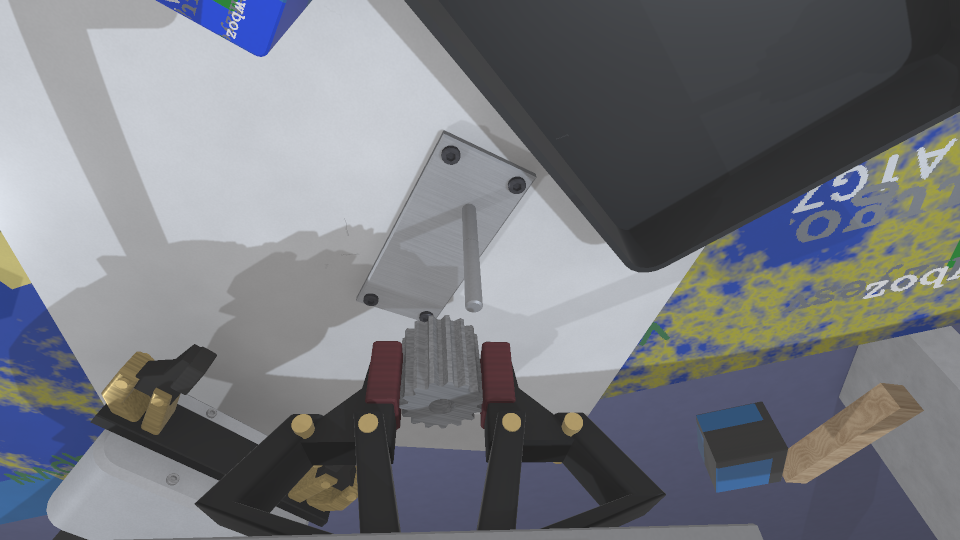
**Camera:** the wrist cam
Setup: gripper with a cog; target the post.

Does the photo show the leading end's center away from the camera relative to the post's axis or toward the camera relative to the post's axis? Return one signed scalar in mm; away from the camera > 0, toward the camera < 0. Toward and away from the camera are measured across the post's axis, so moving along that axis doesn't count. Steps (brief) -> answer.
Leading end at [440, 340], post at [474, 307]
Gap along the axis ≈ 8.6 mm
Pushed straight on, it lands at [440, 318]
Its miss has a component of 9.8 px away from the camera
Scale that way ≈ 2.17 px/mm
Offset = 9.8 / 2.17 = 4.5 mm
So: 4.5
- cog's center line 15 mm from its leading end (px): [441, 382]
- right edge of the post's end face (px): [481, 307]
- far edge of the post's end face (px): [474, 312]
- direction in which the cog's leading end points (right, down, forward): [-0.09, -0.67, 0.74]
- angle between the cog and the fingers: 5 degrees
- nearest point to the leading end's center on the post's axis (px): [475, 329]
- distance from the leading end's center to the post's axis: 11.4 mm
